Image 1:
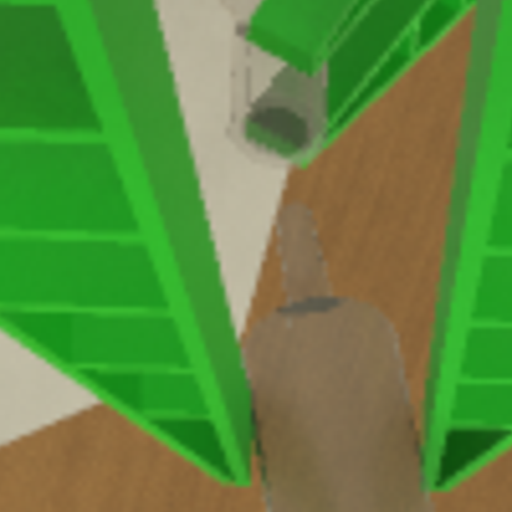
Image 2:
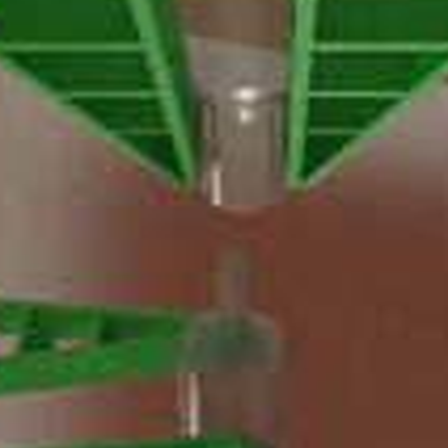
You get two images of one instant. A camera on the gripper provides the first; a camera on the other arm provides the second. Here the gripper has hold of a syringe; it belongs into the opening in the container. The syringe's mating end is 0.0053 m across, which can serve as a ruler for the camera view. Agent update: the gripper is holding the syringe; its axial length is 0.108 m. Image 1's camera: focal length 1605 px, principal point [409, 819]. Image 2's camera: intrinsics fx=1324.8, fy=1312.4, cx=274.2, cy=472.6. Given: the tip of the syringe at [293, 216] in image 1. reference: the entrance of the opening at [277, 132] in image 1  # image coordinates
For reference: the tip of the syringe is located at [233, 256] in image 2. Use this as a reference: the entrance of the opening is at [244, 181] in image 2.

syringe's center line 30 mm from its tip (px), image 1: [335, 434]
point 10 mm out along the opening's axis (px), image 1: [274, 200]
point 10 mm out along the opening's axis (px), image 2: [245, 228]
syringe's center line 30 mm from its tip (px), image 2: [233, 395]
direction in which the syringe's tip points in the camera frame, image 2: [0.03, -0.63, -0.78]
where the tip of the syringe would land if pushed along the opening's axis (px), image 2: [231, 193]
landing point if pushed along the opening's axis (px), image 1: [296, 123]
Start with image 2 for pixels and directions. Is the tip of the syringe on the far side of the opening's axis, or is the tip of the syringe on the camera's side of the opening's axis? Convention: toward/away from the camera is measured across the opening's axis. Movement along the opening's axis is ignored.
camera's side
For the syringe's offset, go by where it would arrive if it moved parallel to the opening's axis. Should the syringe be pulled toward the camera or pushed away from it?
pushed
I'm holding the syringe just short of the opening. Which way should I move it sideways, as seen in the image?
Right.
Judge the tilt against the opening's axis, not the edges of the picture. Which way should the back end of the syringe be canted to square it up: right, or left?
It should be canted right.
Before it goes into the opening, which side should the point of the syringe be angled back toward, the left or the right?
It should be angled back toward the left.
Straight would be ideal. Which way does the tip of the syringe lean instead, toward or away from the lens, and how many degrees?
Away from the lens, 10°
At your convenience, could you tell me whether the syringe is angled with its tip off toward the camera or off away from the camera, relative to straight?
Away
